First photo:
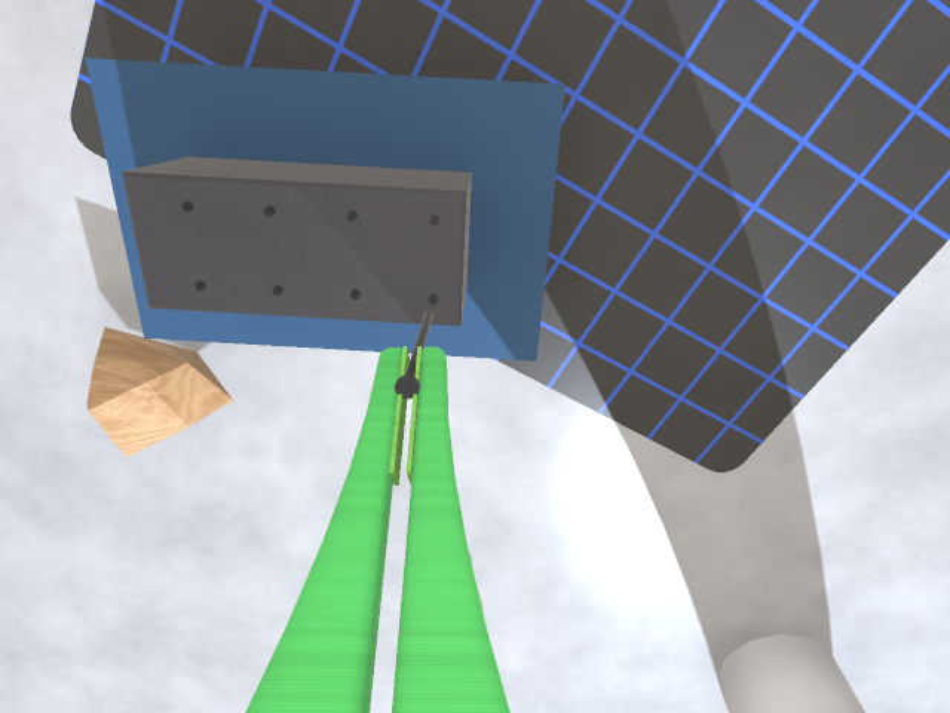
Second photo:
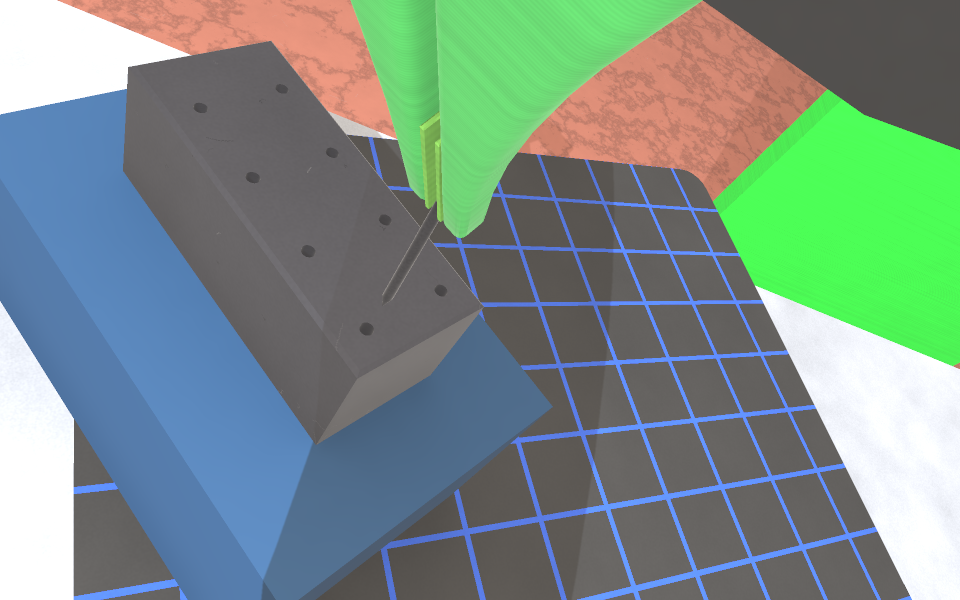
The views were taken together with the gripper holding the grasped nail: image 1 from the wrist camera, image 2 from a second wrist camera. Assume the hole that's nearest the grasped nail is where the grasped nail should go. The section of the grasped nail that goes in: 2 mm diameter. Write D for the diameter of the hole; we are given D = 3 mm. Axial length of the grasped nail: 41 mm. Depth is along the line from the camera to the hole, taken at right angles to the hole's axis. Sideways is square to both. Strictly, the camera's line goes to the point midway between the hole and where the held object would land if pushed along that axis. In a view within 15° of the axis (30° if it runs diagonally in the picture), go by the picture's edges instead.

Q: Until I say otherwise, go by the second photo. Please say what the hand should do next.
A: It's lined up and straight, so push it straight in.

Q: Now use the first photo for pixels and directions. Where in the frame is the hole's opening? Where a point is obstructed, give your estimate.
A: (433, 299)

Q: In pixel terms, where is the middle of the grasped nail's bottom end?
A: (430, 309)

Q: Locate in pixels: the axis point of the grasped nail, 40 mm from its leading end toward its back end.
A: (407, 386)

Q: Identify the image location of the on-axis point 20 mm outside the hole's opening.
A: (424, 328)

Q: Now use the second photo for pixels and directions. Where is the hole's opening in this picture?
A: (366, 329)

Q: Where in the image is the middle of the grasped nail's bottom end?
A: (382, 304)

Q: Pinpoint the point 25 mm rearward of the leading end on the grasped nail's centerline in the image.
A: (429, 224)

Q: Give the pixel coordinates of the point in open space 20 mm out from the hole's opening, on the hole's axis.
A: (399, 273)

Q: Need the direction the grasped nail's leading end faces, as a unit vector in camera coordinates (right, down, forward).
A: [-0.40, 0.52, 0.75]

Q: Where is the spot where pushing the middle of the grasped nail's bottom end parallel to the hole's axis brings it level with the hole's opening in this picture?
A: (368, 329)

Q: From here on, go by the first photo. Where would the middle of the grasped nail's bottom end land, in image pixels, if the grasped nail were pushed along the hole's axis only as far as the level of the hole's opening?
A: (433, 297)
